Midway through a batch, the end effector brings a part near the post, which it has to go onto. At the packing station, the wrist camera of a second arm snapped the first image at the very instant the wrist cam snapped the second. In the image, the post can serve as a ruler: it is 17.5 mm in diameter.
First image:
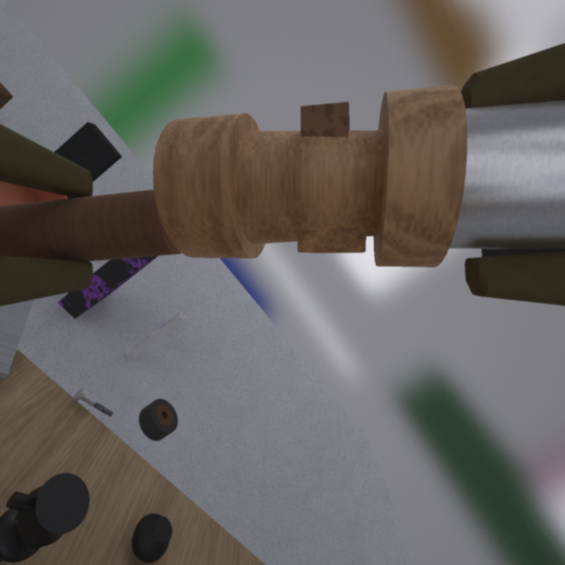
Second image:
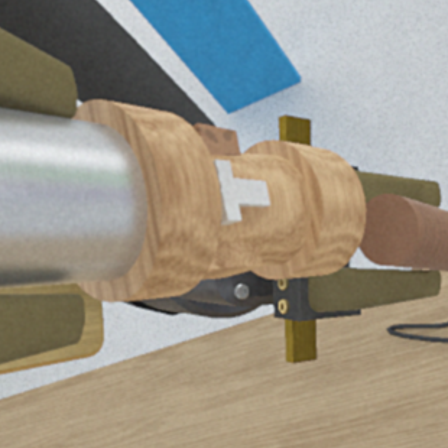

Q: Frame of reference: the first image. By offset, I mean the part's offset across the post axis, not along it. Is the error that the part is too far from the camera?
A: No
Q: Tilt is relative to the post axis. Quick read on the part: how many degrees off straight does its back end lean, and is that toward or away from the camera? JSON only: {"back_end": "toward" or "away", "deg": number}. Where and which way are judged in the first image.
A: {"back_end": "toward", "deg": 6}
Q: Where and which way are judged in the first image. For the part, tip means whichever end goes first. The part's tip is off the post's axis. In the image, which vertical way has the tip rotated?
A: Up
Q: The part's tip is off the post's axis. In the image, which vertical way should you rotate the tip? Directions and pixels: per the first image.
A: Down
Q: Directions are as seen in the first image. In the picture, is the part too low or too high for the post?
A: It's too high in the picture.
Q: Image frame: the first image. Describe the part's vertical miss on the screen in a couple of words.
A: Too far up
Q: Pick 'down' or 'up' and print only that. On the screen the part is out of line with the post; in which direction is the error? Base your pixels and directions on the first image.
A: up
